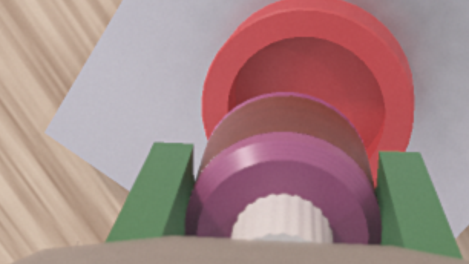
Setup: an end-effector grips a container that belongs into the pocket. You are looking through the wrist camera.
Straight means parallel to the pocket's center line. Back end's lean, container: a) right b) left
a

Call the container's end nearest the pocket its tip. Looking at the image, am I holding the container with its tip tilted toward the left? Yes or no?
Yes

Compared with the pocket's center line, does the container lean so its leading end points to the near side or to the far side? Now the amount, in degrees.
Far side, 4 deg

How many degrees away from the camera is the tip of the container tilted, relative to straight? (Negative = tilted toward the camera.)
4°

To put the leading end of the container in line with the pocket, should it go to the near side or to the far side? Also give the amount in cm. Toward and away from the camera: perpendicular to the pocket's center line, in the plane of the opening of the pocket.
Near side, 0.35 cm

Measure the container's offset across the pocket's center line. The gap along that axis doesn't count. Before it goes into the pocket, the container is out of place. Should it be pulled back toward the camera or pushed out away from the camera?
Pulled back
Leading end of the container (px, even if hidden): [285, 168]
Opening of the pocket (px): [304, 114]
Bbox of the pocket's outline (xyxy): [227, 36, 385, 187]
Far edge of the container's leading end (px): [264, 228]
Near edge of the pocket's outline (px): [331, 41]
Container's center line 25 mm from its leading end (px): [282, 232]
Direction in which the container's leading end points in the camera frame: [0.07, -0.37, 0.93]
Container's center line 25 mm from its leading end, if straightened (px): [260, 237]
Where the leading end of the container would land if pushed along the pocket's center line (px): [298, 131]
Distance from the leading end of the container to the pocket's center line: 0.35 cm
